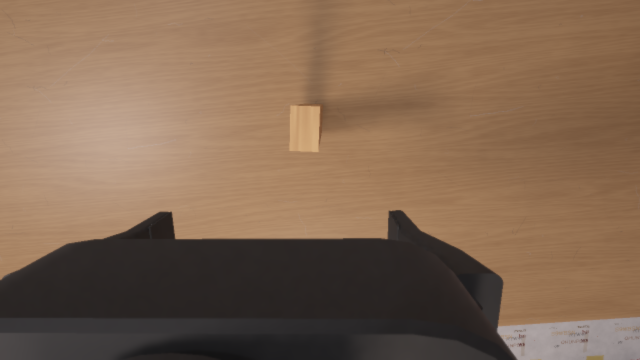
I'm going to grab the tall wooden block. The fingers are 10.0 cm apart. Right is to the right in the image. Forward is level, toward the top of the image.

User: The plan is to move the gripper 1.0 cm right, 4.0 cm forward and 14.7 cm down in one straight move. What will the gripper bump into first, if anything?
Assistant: The tall wooden block

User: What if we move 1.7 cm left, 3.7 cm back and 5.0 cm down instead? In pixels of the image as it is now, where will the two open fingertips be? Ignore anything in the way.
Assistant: [188, 256] and [343, 256]

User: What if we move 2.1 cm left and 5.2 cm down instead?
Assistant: [179, 201] and [339, 200]

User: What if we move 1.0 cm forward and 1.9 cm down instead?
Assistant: [190, 201] and [382, 200]

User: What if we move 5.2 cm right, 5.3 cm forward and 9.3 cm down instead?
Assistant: [298, 112] and [441, 110]

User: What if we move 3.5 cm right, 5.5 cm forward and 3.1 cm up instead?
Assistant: [218, 119] and [516, 115]

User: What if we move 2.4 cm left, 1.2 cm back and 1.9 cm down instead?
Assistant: [149, 241] and [335, 240]

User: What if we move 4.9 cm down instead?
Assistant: [211, 203] and [373, 202]

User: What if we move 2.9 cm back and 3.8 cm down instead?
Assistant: [208, 254] and [373, 254]
